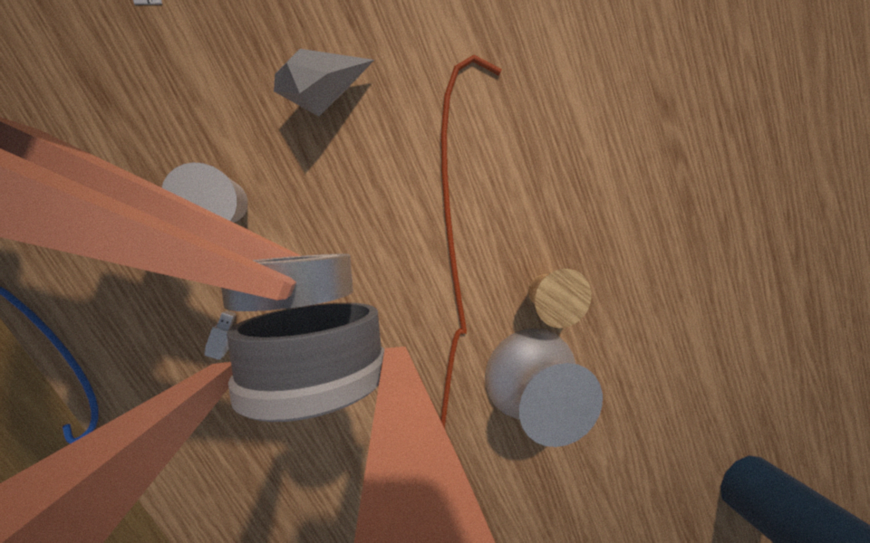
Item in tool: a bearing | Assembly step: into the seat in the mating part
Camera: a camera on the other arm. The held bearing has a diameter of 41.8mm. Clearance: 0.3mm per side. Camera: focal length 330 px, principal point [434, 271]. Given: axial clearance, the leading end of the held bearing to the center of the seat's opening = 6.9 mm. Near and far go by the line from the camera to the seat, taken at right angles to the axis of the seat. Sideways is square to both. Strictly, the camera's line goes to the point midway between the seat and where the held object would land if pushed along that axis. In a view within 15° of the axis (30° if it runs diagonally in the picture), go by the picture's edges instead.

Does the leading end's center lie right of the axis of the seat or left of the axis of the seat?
Left
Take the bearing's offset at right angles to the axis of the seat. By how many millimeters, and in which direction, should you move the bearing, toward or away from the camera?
5.5 mm toward the camera
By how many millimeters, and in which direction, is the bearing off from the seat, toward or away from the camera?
5.5 mm away from the camera
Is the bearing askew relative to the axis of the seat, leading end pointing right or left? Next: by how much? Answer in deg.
0 degrees
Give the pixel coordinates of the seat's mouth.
[307, 317]
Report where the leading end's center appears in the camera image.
[293, 297]
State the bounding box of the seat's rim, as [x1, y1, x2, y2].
[237, 303, 369, 337]
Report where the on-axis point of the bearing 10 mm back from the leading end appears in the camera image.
[289, 269]
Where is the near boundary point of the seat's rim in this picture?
[310, 333]
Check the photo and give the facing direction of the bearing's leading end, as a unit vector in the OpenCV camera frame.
[0.06, 0.99, 0.11]
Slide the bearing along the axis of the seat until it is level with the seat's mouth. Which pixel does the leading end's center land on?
[295, 316]
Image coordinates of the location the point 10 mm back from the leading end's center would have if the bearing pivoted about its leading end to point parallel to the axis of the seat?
[289, 269]
